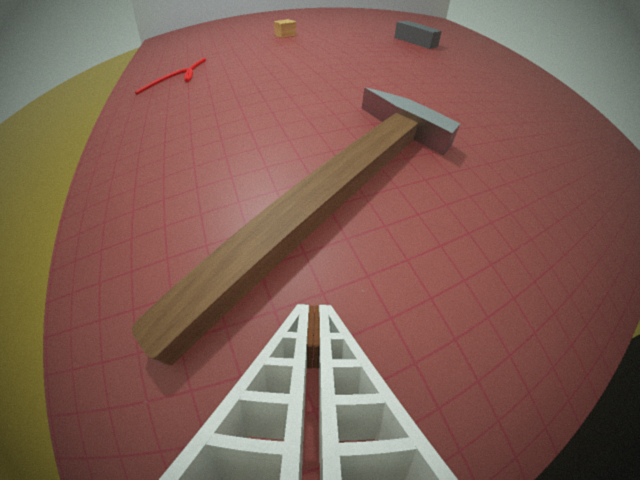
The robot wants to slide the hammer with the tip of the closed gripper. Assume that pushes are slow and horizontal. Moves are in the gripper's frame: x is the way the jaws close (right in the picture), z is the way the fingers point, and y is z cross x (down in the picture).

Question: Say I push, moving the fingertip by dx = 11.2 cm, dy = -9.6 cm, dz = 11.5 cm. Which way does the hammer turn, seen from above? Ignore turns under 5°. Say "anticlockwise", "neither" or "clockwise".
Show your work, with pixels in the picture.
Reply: The push goes from (313, 316) to (452, 136).
In the picture, it goes mostly up.
The center of mass is at (404, 128).
The push's line passes right of the center of mass.
Pushing up, right of the center of mass, turns it counterclockwise.
Answer: anticlockwise
